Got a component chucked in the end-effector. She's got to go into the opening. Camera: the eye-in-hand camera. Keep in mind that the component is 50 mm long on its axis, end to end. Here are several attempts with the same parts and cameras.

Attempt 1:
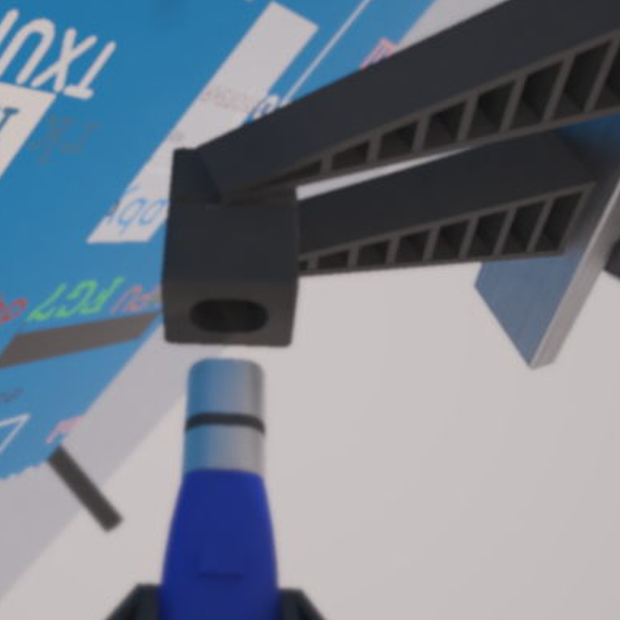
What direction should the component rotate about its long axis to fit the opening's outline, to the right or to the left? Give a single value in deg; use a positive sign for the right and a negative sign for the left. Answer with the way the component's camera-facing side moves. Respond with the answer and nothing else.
0.0
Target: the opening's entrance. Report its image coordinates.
(228, 316)

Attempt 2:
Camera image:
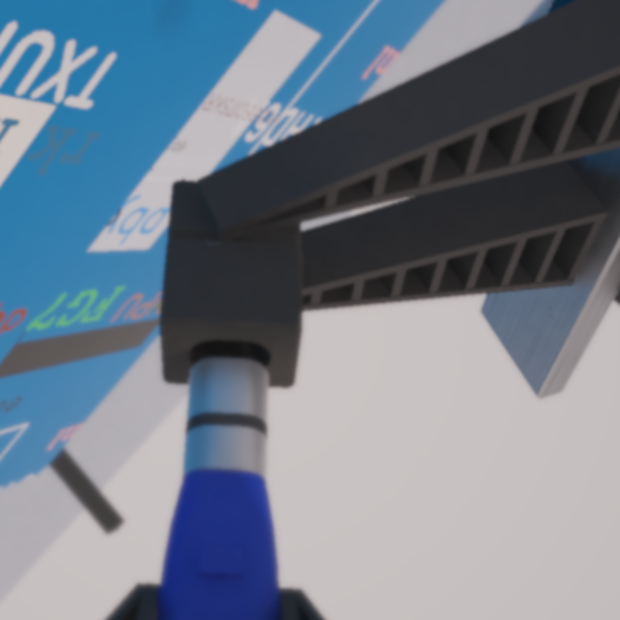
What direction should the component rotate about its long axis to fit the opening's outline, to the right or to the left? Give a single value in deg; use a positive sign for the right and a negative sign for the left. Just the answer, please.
0.0
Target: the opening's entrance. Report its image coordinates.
(229, 357)

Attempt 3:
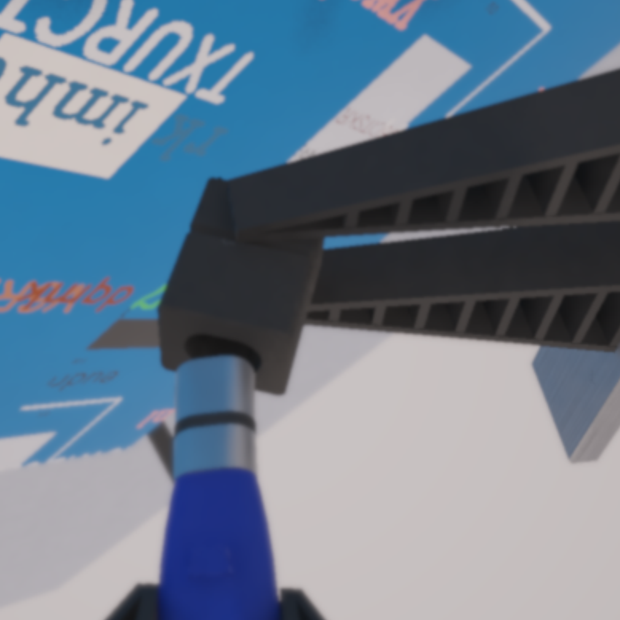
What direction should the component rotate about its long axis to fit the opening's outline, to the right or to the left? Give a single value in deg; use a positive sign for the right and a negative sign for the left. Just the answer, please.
+11.7
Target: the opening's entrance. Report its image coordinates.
(222, 354)

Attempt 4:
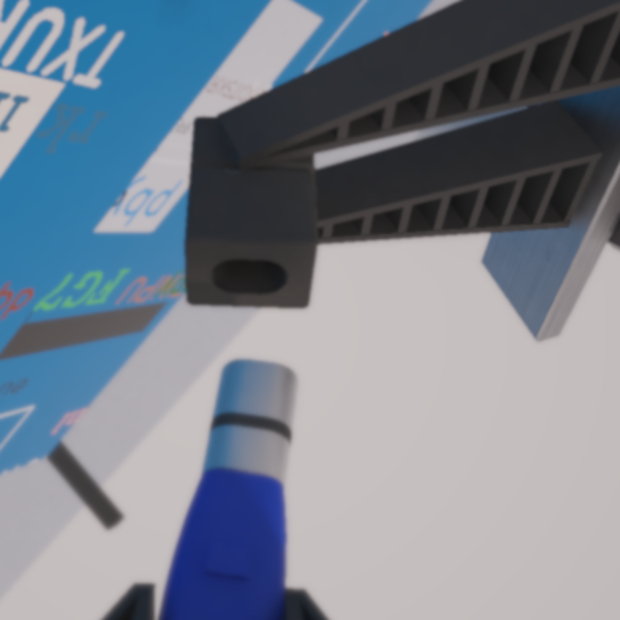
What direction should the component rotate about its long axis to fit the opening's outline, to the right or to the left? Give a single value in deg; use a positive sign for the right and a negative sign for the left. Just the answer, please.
0.0
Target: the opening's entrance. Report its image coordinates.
(249, 277)

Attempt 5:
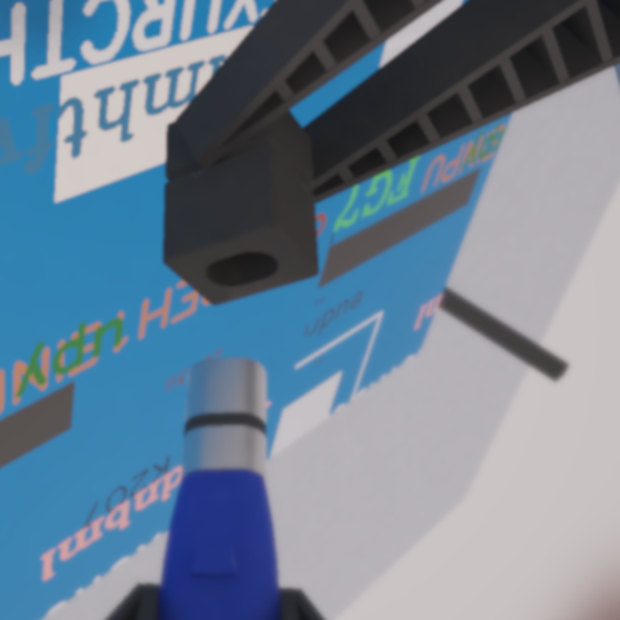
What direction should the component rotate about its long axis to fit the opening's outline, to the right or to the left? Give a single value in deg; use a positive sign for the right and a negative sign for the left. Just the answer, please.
-21.7
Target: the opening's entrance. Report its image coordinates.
(241, 269)

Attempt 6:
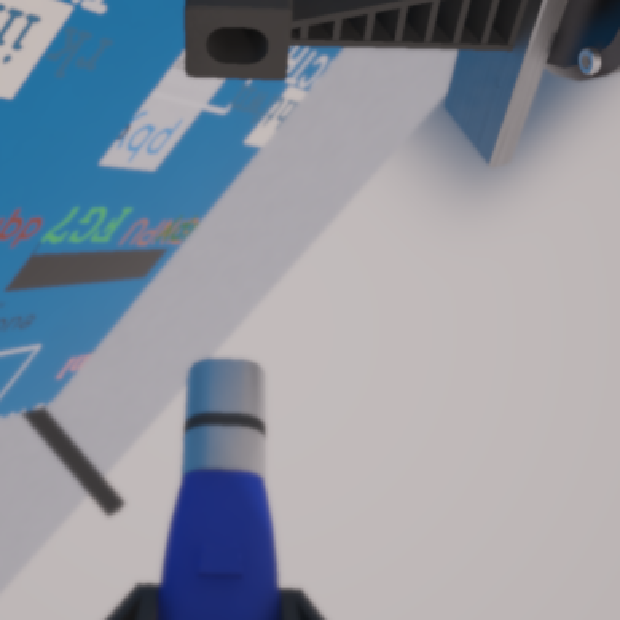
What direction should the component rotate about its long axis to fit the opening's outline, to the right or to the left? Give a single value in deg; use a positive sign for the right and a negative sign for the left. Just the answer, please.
0.0
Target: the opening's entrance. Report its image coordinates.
(237, 46)

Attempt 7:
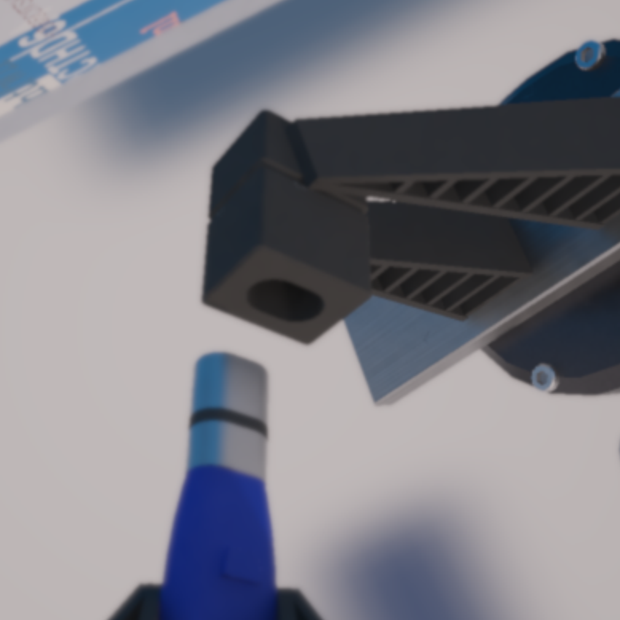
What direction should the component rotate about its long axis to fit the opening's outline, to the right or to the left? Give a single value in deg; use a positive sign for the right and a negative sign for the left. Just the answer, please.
+1.4
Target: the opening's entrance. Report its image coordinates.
(285, 301)

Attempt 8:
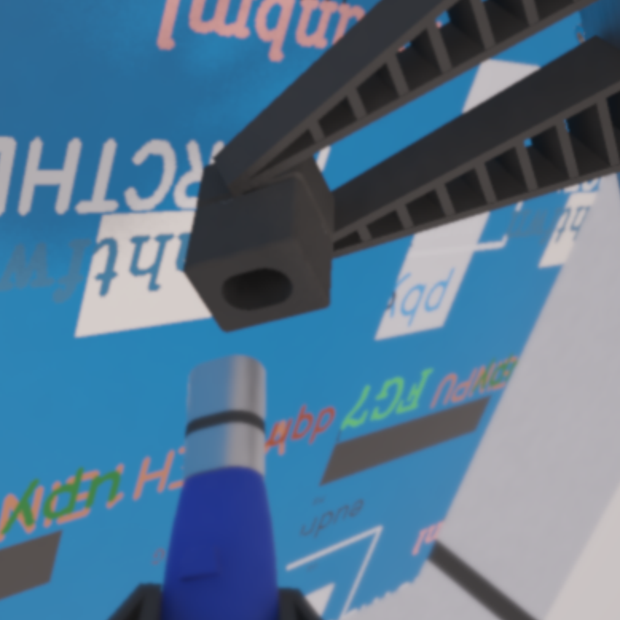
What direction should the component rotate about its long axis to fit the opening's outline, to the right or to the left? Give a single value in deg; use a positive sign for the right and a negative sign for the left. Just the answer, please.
+2.0
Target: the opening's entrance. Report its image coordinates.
(256, 289)
